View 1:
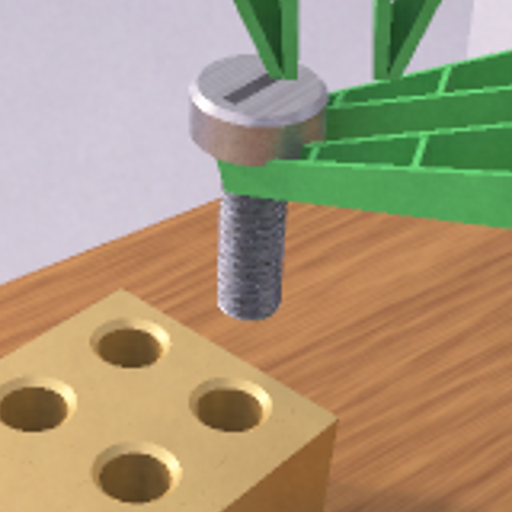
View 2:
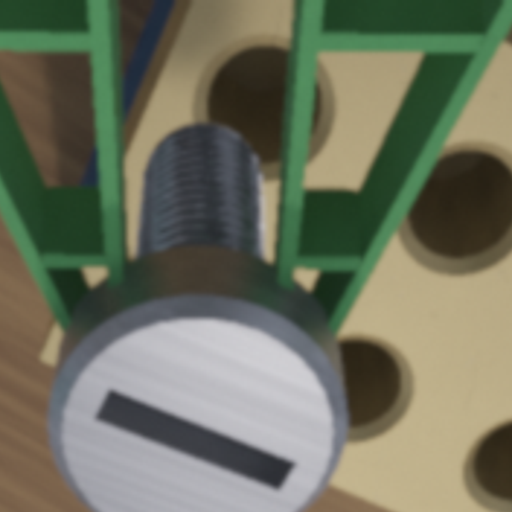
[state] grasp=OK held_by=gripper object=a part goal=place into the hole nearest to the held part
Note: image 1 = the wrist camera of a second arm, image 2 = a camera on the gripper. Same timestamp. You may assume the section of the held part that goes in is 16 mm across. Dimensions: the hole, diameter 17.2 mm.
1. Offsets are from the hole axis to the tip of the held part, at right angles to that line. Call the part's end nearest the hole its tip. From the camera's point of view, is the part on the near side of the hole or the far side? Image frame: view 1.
The far side.
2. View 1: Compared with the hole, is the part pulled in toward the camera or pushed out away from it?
Pushed out
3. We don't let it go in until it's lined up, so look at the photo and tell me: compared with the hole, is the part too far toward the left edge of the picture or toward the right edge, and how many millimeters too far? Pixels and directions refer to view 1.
Toward the right edge, 2 mm
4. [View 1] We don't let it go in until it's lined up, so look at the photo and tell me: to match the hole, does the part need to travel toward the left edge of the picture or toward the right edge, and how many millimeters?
Toward the left edge, 2 mm
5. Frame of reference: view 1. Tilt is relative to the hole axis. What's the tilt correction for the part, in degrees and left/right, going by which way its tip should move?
3° left
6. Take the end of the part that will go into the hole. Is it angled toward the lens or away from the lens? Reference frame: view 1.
Away from the lens
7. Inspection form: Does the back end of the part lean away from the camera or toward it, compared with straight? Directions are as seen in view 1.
The back end leans 2° toward the camera.
